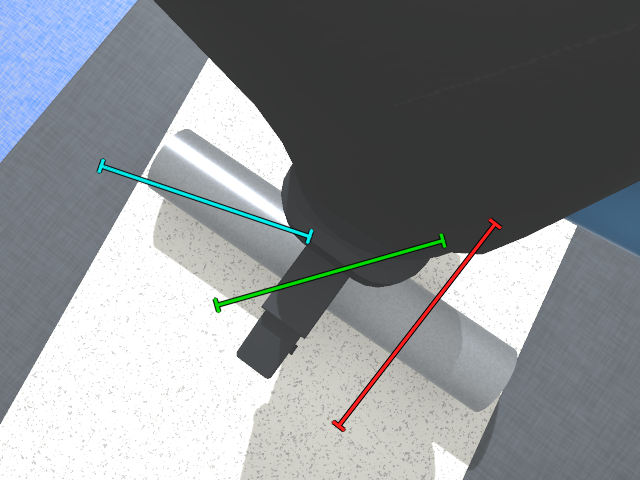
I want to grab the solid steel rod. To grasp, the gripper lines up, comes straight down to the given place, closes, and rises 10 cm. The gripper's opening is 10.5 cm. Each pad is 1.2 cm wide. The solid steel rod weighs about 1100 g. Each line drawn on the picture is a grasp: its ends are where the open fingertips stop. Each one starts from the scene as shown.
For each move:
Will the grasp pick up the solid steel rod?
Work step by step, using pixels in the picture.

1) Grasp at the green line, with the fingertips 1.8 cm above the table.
Open fingertips: (216, 305) and (442, 240)
Way in: clear.
The fingers overlap it by 1.5 cm from their tips.
They meet a corner or a slope.
That's too steep for friction to hold.
Answer: No

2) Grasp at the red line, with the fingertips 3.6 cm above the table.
Open fingertips: (338, 425) and (495, 223)
Way in: clear.
Between the pads: nothing. They close 0.3 cm short of it.
Answer: No
